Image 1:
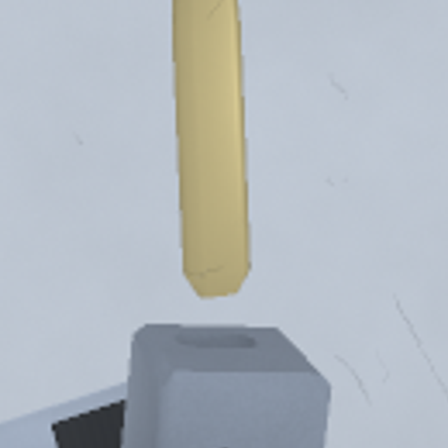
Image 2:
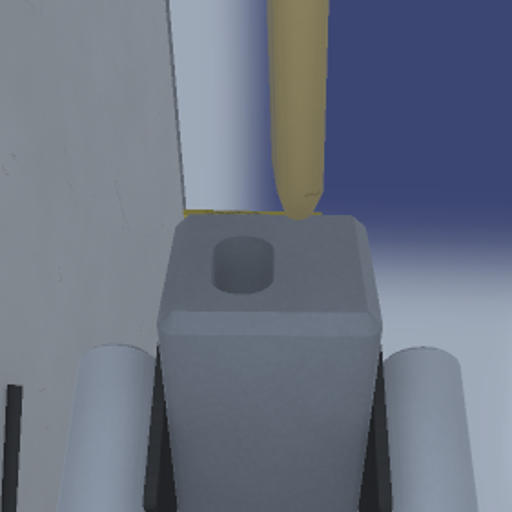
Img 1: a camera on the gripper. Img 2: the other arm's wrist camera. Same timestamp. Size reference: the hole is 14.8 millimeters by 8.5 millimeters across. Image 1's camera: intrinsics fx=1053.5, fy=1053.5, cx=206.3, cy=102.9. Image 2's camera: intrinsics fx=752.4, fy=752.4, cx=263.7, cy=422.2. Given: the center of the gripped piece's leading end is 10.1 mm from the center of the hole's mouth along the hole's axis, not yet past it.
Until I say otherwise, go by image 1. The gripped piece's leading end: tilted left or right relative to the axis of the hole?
right
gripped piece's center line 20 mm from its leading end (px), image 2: (296, 34)
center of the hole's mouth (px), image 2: (242, 263)
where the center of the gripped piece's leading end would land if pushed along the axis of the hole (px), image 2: (294, 274)
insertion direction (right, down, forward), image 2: [0.00, 0.73, 0.68]
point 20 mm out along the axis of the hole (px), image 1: (227, 227)
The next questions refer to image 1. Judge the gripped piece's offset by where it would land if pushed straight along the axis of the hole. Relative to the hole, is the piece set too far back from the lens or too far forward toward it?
Too far forward toward the lens, 7 mm.
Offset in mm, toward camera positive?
7 mm
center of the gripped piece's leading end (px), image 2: (297, 202)
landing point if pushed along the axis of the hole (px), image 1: (211, 353)
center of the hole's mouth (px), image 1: (216, 340)
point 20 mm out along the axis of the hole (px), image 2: (240, 112)
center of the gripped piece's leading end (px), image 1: (218, 294)
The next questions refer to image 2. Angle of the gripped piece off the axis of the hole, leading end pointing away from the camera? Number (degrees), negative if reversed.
8
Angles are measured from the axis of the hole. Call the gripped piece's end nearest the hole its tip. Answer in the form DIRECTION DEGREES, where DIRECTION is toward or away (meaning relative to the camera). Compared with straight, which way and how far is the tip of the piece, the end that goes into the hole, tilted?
away 8
